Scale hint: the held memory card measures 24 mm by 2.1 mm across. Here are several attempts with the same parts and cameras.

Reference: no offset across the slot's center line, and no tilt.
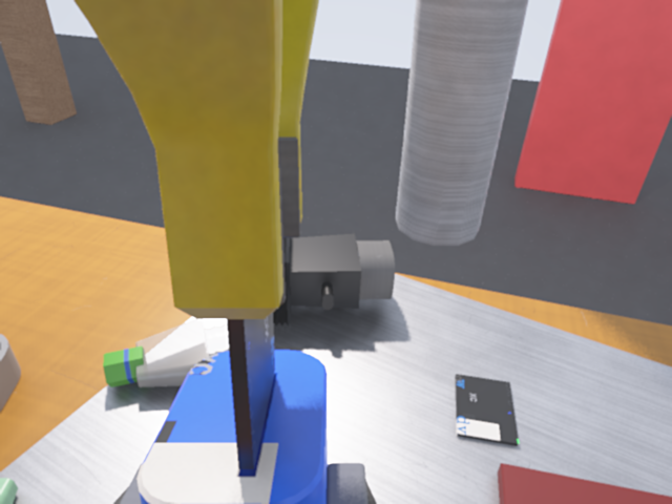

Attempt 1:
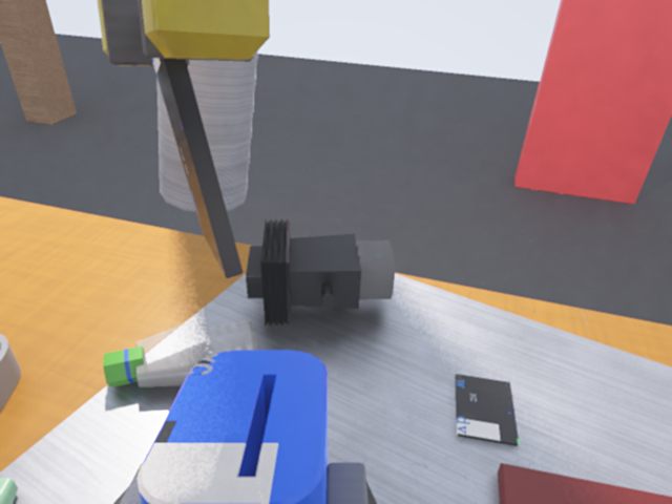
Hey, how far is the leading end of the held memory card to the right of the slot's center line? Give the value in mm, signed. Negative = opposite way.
-4.0
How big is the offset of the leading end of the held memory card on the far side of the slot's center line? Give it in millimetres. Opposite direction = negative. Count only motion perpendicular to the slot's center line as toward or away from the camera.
1.2
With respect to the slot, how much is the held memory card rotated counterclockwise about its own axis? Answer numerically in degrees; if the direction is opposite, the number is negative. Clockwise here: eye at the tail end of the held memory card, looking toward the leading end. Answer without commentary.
21
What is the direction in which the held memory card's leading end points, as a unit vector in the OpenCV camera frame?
[0.18, 0.93, 0.33]

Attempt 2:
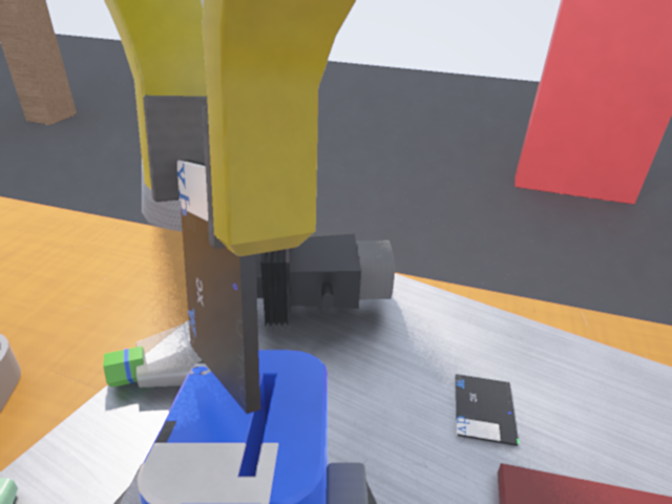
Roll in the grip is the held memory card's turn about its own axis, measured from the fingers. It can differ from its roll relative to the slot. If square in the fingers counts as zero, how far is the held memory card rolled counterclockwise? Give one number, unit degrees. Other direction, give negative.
0
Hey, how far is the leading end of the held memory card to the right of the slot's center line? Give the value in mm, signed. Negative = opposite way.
-5.4
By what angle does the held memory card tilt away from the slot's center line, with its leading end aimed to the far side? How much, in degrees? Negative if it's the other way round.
-4
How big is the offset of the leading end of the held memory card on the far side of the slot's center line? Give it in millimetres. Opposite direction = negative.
2.6
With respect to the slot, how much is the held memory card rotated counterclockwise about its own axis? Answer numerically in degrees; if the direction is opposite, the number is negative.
33
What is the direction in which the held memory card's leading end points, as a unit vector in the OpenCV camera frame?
[-0.01, 0.97, 0.26]

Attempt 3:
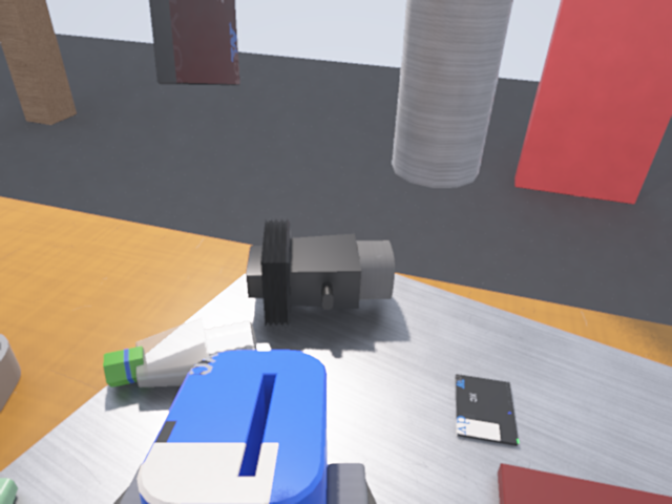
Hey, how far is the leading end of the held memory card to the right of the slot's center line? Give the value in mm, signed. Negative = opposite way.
-4.1
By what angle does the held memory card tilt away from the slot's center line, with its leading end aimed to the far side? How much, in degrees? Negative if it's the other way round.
0
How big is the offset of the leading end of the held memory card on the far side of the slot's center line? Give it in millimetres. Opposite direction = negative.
3.4
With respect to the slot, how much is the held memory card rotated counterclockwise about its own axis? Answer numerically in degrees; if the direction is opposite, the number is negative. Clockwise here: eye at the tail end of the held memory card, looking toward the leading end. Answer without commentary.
-5
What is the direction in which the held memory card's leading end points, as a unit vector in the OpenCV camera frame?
[0.00, 0.95, 0.32]

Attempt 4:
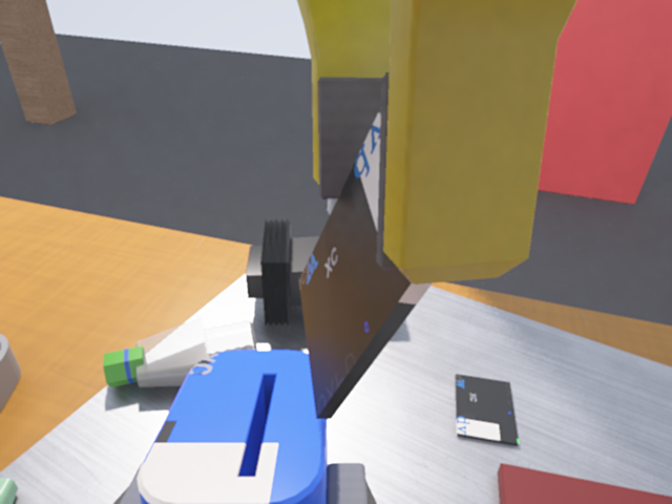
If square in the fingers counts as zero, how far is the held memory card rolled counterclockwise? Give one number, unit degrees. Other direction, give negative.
5
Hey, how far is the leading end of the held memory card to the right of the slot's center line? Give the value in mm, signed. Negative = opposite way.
8.4
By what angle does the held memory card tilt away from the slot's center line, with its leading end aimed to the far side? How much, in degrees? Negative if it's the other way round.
26
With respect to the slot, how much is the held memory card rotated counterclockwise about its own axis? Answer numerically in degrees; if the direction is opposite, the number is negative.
13
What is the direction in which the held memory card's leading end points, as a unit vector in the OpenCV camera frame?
[-0.36, 0.69, 0.63]

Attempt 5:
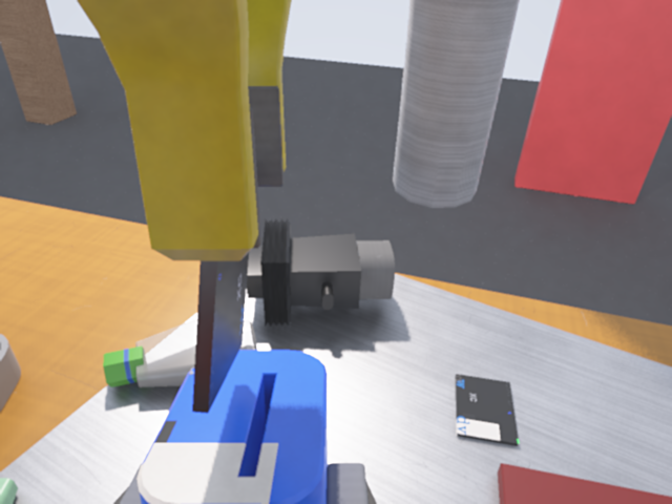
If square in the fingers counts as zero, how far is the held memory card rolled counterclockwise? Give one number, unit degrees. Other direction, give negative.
-1
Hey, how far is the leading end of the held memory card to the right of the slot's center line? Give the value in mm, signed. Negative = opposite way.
-5.3
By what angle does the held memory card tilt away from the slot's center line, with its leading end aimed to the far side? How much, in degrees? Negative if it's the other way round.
-7
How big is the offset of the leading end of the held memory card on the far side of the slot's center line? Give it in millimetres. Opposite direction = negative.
1.4
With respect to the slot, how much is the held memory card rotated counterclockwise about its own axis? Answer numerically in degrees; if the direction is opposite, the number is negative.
0
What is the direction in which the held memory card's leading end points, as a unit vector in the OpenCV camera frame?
[-0.10, 0.98, 0.18]

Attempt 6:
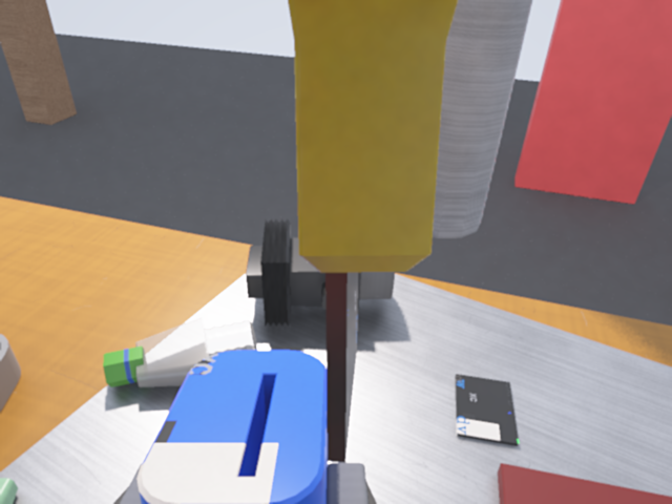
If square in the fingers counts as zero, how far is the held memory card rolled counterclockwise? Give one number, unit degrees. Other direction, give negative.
-7
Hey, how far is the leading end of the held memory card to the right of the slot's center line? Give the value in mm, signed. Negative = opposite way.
12.3
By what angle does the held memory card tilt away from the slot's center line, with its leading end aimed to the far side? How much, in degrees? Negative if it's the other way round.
0
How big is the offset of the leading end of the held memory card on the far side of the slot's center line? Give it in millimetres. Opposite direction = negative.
-9.2
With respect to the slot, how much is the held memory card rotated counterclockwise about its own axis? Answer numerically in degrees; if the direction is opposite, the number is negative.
-5
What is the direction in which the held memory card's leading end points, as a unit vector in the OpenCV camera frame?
[0.00, 0.95, 0.32]

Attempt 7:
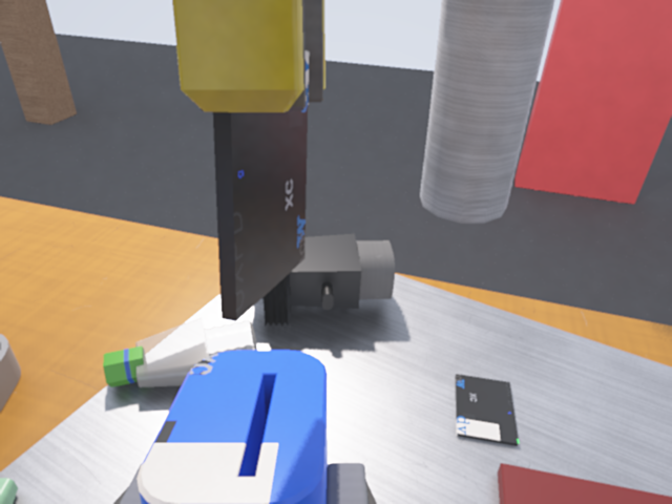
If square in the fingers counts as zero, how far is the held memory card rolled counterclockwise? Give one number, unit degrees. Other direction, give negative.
-14
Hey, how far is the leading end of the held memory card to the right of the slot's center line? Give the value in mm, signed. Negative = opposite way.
2.4
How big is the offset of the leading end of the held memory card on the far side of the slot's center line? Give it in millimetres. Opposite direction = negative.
0.3
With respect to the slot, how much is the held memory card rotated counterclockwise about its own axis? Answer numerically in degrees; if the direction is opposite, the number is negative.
-16
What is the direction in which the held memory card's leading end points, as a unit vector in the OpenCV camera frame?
[-0.04, 0.95, 0.32]
